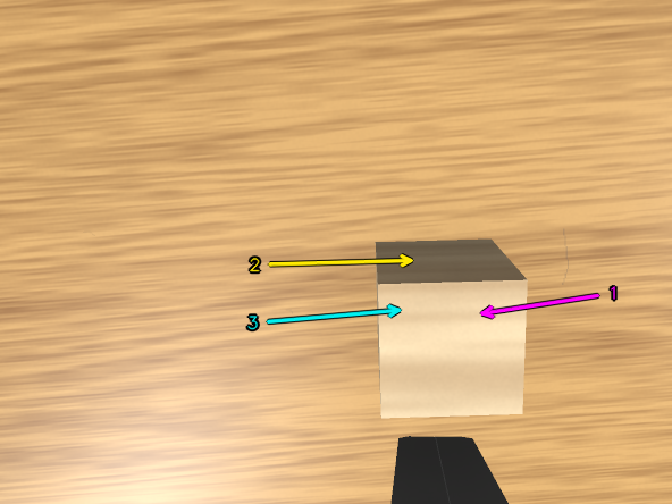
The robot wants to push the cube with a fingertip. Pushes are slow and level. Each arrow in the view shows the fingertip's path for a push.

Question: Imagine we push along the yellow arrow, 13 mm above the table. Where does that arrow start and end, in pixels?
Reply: From (270, 264) to (410, 260)

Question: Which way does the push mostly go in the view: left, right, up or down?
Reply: right

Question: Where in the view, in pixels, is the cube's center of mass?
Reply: (441, 319)

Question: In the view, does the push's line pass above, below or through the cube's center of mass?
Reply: Above it

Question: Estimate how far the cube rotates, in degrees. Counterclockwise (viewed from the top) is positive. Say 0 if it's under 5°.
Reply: -35
